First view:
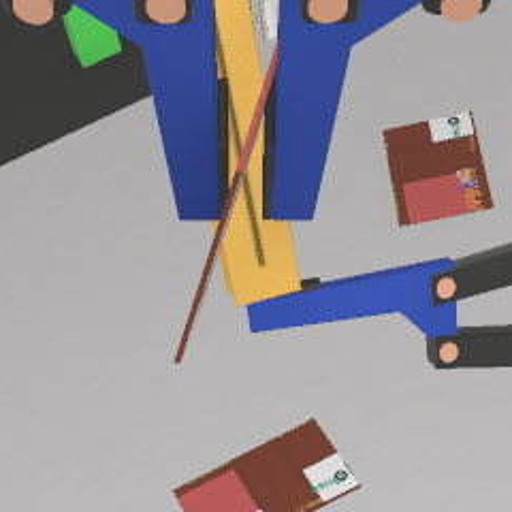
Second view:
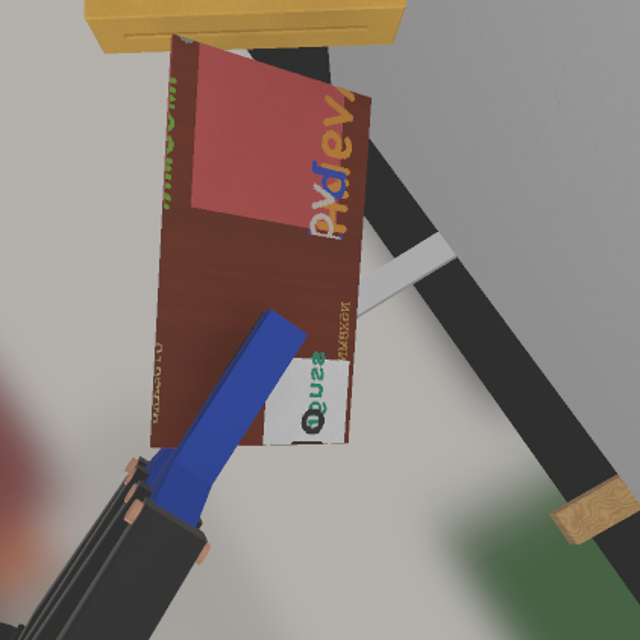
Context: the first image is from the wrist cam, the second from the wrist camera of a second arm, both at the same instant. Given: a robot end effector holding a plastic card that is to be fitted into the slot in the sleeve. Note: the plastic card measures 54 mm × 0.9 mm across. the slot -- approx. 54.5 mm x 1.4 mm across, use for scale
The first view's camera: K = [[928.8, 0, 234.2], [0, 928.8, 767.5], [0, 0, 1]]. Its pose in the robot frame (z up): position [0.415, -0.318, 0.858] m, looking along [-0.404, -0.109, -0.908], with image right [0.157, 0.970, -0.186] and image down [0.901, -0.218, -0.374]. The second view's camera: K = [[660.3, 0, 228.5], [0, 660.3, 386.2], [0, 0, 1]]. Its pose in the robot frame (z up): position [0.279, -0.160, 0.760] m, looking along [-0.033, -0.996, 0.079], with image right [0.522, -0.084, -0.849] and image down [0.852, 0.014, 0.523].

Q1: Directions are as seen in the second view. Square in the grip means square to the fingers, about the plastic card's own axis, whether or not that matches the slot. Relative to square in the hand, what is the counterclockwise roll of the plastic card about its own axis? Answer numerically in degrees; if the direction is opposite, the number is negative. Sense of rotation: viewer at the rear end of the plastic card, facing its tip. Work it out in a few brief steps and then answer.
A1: Across its tip, its midline runs from (178, 36) to (366, 96)
Square in the fingers, that would run from (167, 54) to (387, 82)
So it's rolled about 21° clockwise
Final answer: -21

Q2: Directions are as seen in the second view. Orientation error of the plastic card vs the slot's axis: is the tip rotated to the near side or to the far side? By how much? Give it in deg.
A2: Near side, 2°

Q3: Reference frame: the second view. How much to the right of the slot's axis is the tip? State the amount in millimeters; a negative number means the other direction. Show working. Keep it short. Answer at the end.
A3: Tip at (280, 68), slot at (244, 32)
Gap along the axis ≈ 8.2 mm
Pushed straight in, it lands at (280, 32)
Its miss has a component of 36.2 px right
Scale that way ≈ 4.42 px/mm
Offset = 36.2 / 4.42 = 8.2 mm
Final answer: +8.2

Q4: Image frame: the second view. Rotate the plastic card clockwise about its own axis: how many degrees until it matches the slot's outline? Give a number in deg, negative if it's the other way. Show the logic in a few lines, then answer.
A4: Across its tip, its midline runs from (178, 36) to (366, 96)
Matched to the slot, that would run from (168, 66) to (394, 71)
So it's rolled about 35° clockwise
Final answer: -35

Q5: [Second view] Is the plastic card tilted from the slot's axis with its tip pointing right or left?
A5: Right

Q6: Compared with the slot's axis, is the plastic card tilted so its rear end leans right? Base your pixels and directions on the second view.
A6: No

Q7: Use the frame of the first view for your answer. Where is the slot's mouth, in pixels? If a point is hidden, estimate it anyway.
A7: (234, 128)

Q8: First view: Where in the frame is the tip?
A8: (242, 173)

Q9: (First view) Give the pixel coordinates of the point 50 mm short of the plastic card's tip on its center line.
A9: (241, 169)

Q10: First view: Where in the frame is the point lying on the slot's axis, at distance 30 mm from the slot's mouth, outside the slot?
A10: (240, 128)

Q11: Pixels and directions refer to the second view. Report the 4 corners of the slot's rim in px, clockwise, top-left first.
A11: (129, 35), (362, 26), (361, 29), (130, 38)

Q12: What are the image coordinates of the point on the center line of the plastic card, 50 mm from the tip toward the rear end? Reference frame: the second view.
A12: (266, 290)

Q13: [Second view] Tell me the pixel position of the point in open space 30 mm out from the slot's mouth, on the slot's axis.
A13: (243, 165)

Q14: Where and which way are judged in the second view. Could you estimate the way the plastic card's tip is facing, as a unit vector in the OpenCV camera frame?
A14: [0.06, -1.00, -0.05]

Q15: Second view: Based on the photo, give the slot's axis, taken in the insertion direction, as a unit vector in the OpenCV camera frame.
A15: [0.01, -1.00, -0.01]

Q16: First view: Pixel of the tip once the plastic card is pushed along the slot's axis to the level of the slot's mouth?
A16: (241, 172)

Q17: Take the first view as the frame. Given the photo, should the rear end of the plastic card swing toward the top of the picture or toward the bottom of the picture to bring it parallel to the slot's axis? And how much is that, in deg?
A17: Down, 3°

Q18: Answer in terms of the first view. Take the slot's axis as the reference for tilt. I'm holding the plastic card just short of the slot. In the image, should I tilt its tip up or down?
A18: Up
